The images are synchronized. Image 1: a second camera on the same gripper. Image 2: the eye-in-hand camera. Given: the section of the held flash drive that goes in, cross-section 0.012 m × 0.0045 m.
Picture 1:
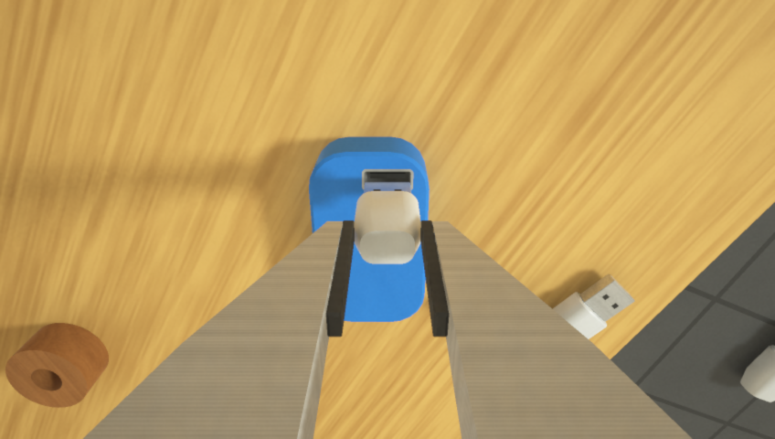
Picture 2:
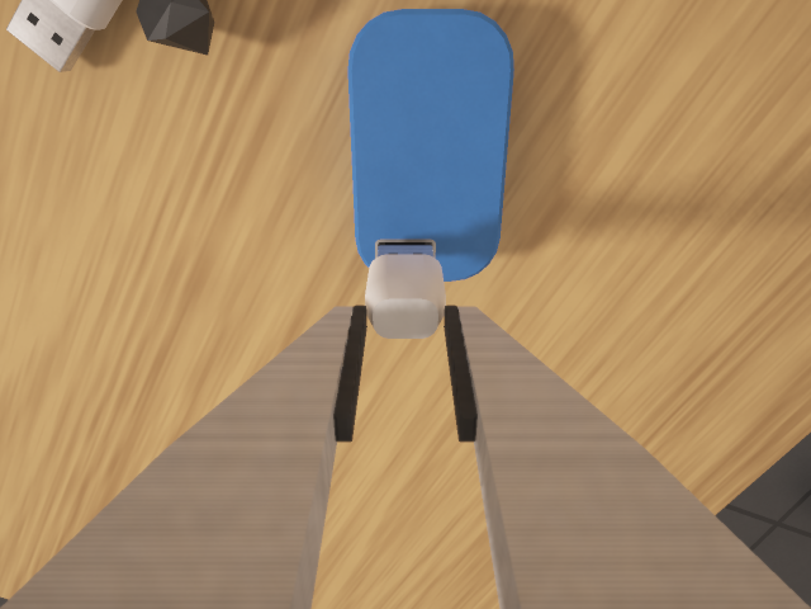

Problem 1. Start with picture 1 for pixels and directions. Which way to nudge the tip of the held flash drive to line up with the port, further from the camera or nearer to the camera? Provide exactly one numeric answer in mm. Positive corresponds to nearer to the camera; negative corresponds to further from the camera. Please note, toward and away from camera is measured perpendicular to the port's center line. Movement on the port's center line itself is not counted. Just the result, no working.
1.1
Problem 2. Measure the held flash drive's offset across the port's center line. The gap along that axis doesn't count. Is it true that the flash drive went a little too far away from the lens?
Yes
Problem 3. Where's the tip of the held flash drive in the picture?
(387, 190)
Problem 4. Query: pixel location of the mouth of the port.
(387, 180)
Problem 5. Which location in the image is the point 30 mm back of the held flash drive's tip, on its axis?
(387, 247)
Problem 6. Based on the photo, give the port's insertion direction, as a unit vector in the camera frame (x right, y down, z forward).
[0.00, -0.45, 0.89]
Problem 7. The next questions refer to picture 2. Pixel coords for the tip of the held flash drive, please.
(405, 254)
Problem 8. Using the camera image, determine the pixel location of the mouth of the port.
(405, 252)
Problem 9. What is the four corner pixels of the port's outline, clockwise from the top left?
(377, 242), (433, 241), (432, 262), (378, 262)
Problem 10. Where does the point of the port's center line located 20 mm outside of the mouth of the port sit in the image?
(405, 289)
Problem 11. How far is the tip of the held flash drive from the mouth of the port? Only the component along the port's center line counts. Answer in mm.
4.2 mm
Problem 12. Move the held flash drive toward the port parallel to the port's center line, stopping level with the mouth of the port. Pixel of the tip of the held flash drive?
(405, 248)
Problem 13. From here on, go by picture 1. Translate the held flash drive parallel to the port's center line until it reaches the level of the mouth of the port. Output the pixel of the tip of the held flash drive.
(387, 184)
